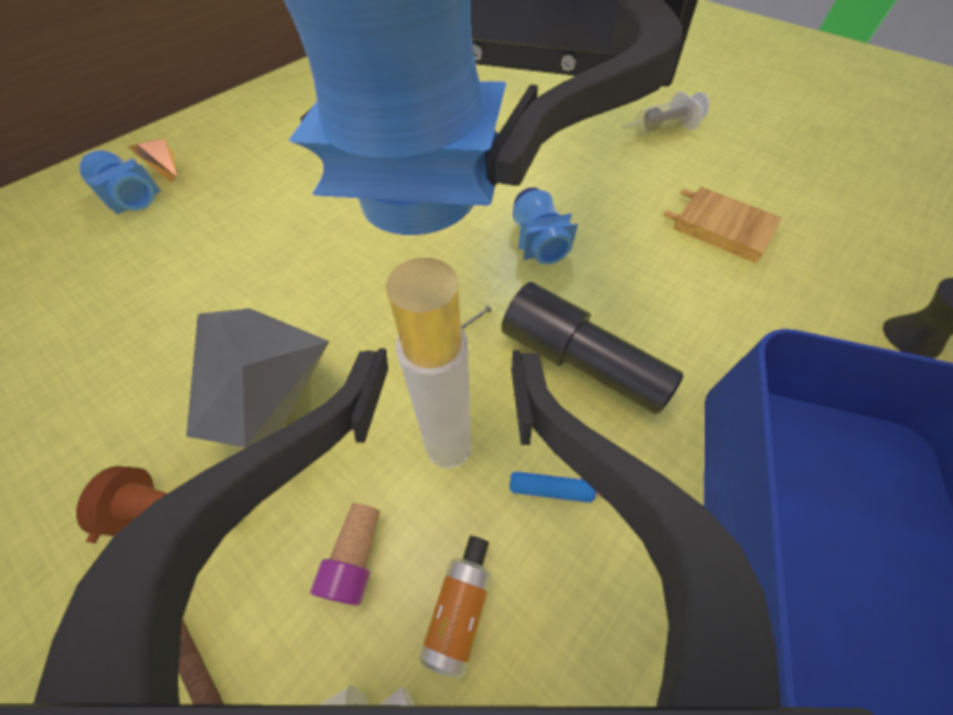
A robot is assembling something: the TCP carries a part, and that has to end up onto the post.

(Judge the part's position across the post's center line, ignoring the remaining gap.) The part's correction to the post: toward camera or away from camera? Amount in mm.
Toward camera, 2.7 mm.

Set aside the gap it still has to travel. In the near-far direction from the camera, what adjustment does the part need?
Move it nearer the camera.

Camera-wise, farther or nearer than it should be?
Farther

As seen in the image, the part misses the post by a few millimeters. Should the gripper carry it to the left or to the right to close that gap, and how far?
To the left, 2.8 mm

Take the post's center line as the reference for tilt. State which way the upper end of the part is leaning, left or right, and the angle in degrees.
Left, 3 degrees

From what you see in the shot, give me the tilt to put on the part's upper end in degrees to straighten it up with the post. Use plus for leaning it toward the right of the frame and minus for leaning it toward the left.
3°

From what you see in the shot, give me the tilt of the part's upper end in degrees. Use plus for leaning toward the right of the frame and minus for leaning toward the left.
-3°

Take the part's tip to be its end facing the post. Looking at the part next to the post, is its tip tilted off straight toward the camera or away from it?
Its tip is tilted off toward the camera.

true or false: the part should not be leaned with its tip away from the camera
false

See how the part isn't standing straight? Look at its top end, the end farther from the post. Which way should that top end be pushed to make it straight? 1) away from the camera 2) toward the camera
2
